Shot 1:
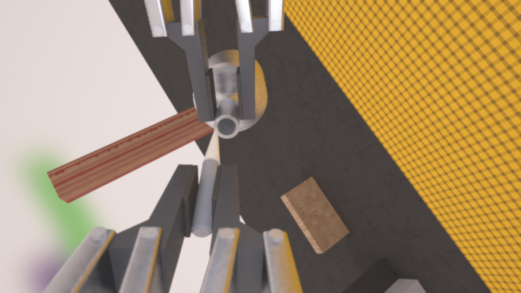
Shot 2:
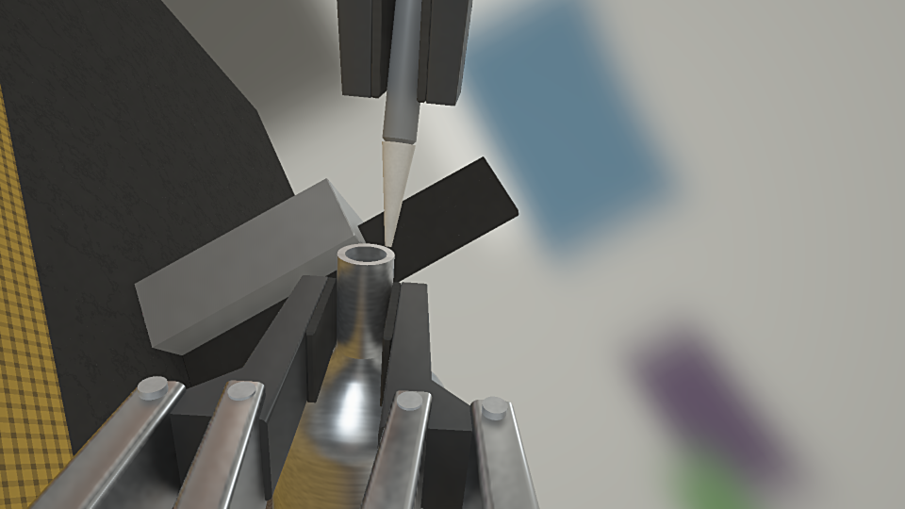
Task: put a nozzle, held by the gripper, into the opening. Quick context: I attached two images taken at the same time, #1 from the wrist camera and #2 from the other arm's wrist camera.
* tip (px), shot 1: (216, 129)
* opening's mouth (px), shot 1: (226, 126)
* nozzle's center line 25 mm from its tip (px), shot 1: (211, 161)
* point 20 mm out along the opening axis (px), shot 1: (224, 143)
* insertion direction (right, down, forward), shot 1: [-0.04, -0.48, 0.88]
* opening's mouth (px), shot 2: (366, 253)
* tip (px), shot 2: (388, 246)
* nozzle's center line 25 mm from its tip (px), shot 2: (398, 148)
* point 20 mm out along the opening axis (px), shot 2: (368, 178)
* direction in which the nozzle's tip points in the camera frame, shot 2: [-0.12, 0.99, 0.12]
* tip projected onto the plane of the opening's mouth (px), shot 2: (387, 255)
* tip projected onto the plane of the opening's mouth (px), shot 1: (216, 127)
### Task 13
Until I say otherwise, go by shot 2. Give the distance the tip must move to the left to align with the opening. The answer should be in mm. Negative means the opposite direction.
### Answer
6
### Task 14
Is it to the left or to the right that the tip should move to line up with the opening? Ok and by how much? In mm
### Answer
left, 6 mm
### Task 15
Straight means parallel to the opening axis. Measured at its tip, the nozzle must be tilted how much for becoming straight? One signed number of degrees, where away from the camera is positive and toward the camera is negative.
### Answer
+14°
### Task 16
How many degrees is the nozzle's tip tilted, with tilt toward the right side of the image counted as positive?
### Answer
-4°
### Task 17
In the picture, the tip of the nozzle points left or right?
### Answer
left
